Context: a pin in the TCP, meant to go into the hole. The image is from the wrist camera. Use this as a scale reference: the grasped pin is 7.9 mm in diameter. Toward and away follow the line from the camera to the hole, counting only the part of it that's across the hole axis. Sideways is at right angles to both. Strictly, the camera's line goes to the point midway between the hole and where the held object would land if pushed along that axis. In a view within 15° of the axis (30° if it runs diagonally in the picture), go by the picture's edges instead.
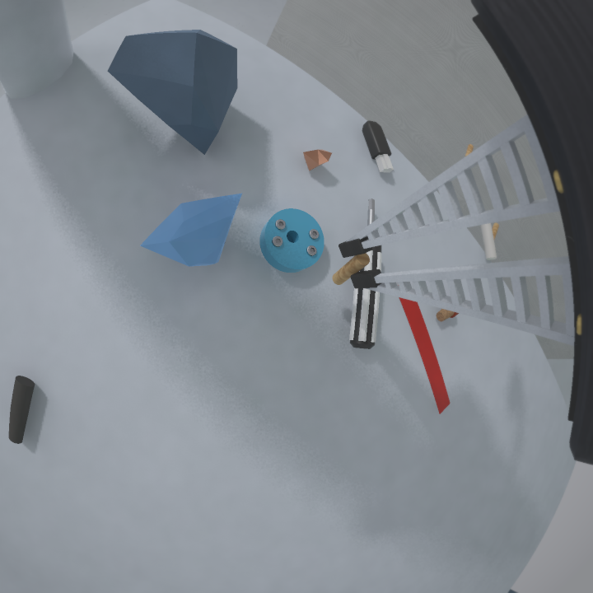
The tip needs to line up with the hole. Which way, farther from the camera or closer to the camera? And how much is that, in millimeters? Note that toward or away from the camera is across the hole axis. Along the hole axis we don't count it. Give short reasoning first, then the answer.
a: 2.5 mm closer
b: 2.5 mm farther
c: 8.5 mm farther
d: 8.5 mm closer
Tip at (338, 278), hole at (292, 236)
Gap along the axis ≈ 12.2 mm
Pushed straight in, it lands at (328, 281)
Its miss has a component of 11.5 px farther from the camera
Scale that way ≈ 1.35 px/mm
Offset = 11.5 / 1.35 = 8.5 mm
Final answer: d
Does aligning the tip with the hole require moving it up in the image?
yes
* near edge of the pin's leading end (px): (333, 281)
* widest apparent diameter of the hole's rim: 13 px
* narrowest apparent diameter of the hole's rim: 11 px
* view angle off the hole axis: 27°
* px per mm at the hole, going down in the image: 1.5
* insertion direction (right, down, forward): [-0.37, 0.10, 0.92]
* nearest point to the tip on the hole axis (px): (300, 230)
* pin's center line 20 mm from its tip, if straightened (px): (355, 273)
